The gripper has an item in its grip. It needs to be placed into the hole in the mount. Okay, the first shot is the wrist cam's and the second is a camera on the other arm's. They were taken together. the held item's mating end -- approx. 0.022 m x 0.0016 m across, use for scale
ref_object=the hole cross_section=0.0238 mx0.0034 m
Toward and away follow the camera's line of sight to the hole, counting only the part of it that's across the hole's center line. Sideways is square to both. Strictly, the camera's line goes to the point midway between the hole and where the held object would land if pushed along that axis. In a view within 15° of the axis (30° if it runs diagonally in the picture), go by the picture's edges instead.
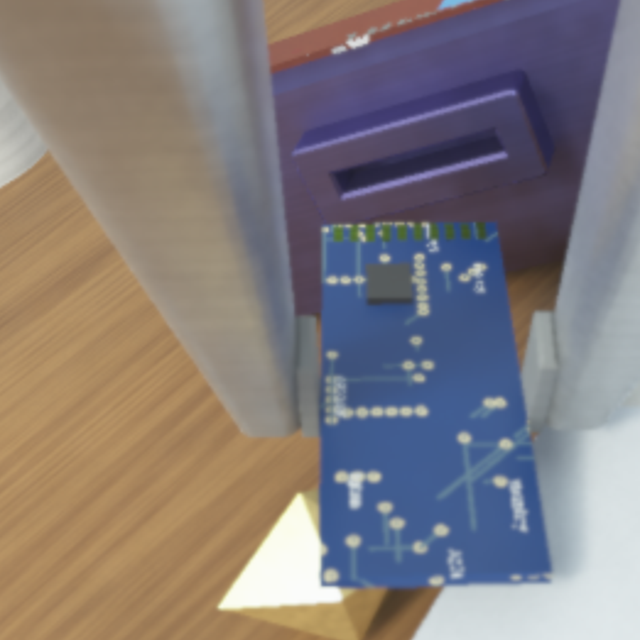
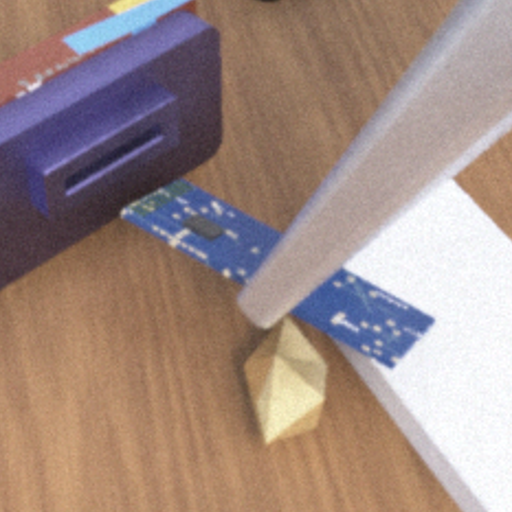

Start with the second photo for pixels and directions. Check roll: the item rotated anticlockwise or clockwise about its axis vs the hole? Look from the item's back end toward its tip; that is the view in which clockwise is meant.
clockwise
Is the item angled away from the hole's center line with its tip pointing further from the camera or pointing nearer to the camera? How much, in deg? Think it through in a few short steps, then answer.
If it were straight, the item would be seen about 55° from end-on
It's seen about 69° from end-on
Its back end leans 69 - 55 = 14° further from the camera, so its tip points nearer to the camera
Final answer: nearer, 14 degrees
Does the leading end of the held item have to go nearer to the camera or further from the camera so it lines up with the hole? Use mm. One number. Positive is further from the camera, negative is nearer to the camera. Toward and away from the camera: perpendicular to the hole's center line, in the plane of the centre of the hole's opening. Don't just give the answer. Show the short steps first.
The second photo: tip at (151, 196), hole at (115, 157)
The first photo: tip at (409, 227), hole at (415, 164)
Let g be the gap along the axis, d the offset away from the second photo's camera, and s the offset downward in the second photo
s ≈ 1.8 mm
In the second photo it looks 10.0 mm out along the axis: 0.8 g + 0.61 d = 10.0
In the first photo it looks 2.6 mm across the axis (right is positive): 0.98 d - 0.21 s = 2.6
Solving: g = 10.2 mm, d = 3.0 mm
Final answer: -3.0
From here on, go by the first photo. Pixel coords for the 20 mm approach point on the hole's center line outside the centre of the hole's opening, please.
(377, 247)
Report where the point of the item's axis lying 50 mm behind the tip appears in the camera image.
(430, 518)
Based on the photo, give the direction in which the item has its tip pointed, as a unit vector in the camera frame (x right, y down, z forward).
[-0.02, -0.66, 0.75]
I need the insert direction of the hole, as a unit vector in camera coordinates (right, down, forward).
[0.25, -0.62, 0.74]
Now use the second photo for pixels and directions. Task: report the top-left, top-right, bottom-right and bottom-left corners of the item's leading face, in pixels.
(122, 208), (180, 177), (178, 184), (120, 215)
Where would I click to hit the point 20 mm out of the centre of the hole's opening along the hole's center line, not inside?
(184, 209)
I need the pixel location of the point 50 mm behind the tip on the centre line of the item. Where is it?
(376, 322)
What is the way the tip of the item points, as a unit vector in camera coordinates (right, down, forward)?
[-0.83, -0.46, 0.31]
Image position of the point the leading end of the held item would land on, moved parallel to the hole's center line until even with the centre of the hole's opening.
(117, 170)
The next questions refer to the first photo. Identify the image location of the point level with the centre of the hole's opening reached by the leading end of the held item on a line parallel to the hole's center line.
(427, 186)
